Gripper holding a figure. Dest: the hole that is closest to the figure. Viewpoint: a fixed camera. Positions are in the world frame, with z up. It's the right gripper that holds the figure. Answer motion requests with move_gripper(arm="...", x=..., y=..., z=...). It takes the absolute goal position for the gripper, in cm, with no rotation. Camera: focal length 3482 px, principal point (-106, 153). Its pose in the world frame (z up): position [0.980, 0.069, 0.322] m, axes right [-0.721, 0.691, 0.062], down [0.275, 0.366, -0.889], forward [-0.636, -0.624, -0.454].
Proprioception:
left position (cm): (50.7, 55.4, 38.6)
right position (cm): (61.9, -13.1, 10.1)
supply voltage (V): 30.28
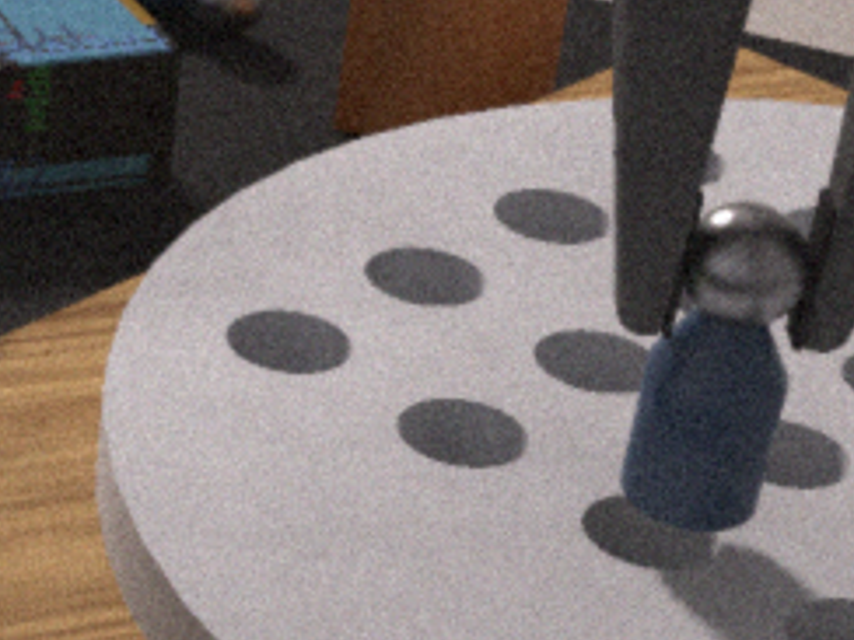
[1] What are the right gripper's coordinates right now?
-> (61.9, -13.1, 10.1)
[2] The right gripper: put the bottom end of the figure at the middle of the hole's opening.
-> move_gripper(arm="right", x=62.1, y=-13.4, z=9.4)
